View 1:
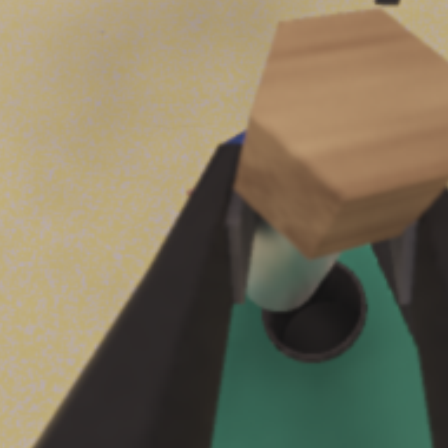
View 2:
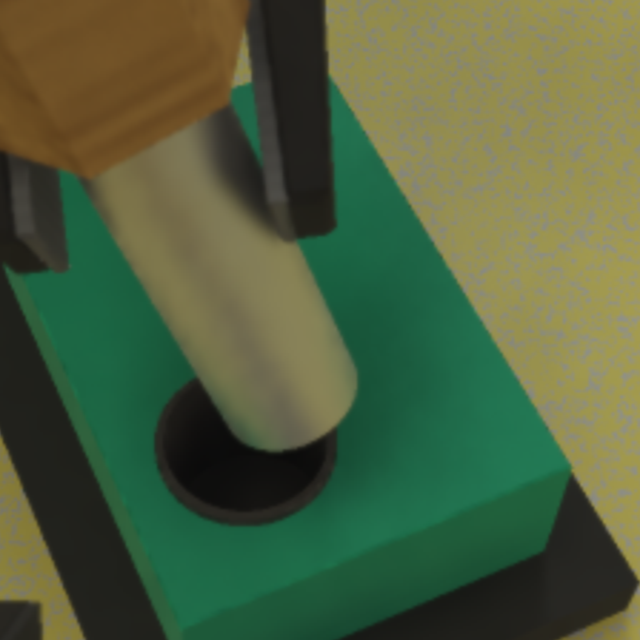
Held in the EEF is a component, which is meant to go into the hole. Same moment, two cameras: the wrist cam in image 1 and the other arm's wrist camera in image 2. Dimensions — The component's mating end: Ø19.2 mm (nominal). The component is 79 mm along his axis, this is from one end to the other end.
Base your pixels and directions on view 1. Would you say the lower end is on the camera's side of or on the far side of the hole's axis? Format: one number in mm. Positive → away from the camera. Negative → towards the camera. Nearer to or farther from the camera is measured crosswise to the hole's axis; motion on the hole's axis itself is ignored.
4.2
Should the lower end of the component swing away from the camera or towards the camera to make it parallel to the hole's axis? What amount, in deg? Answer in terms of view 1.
Towards, 14 degrees
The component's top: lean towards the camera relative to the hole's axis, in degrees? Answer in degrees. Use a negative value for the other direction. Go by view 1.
14
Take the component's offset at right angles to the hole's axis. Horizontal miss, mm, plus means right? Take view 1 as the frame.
-5.5 mm
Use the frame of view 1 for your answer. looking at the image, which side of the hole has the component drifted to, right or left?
left
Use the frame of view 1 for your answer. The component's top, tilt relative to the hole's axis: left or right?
Right
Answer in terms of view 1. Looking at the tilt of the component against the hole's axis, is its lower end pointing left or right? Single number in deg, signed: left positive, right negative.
14
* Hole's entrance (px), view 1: (313, 304)
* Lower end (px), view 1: (279, 269)
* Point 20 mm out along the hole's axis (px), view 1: (303, 268)
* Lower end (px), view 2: (290, 393)
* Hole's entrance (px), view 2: (246, 438)
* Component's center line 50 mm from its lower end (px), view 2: (142, 116)
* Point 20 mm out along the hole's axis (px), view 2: (240, 364)
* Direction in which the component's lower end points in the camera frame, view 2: [0.28, 0.56, 0.78]
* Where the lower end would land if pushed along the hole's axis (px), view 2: (291, 448)
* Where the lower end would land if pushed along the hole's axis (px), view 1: (288, 297)
